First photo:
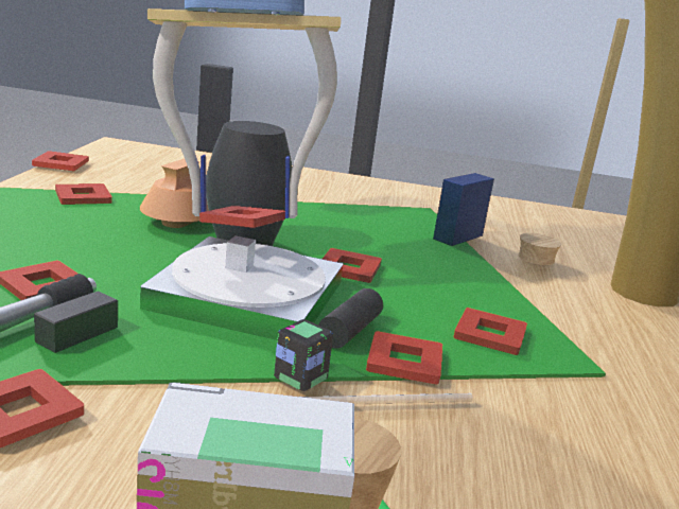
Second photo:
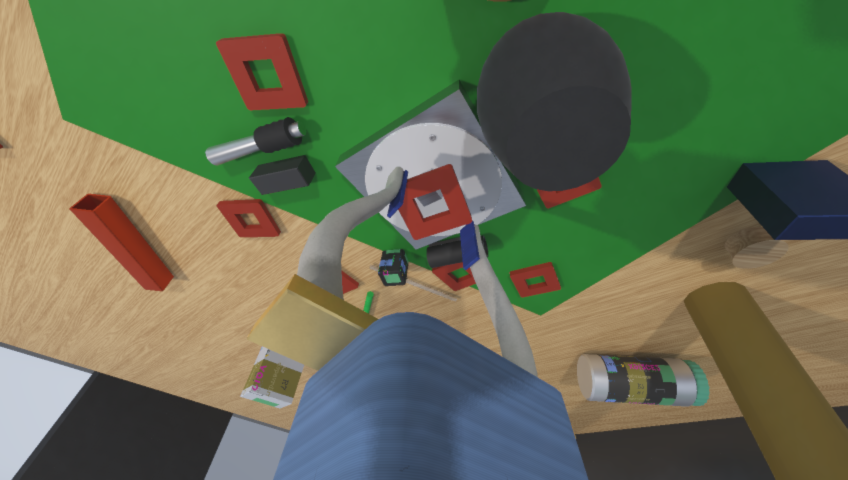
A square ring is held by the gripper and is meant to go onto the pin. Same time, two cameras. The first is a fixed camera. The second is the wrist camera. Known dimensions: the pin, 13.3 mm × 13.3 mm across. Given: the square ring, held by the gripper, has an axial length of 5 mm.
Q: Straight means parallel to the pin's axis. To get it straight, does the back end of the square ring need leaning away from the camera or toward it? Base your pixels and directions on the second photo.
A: Away from the camera
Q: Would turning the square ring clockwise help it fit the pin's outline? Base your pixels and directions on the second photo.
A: No.
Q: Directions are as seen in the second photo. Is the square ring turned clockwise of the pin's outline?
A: Yes.
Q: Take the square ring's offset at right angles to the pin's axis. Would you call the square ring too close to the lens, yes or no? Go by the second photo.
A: Yes
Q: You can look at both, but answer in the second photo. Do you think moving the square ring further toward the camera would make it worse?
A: Yes
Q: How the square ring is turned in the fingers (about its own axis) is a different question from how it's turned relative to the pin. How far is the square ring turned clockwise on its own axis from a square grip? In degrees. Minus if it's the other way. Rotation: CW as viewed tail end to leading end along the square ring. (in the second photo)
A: 28
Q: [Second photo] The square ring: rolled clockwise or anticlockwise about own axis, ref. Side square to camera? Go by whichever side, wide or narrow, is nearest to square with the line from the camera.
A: Anticlockwise
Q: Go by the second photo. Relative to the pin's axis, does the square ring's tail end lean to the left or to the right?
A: Right
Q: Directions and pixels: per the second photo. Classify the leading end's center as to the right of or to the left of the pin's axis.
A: Right
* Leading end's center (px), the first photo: (243, 220)
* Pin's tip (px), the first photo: (241, 241)
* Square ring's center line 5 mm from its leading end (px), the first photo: (243, 212)
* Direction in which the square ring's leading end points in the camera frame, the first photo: [-0.03, 0.98, 0.19]
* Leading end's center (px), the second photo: (431, 202)
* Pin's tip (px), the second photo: (427, 195)
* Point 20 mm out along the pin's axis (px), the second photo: (424, 217)
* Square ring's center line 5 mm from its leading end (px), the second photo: (431, 206)
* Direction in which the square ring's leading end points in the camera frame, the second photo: [0.03, -0.59, 0.81]
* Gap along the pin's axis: 11.2 mm
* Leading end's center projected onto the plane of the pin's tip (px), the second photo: (432, 190)
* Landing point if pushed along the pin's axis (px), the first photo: (242, 237)
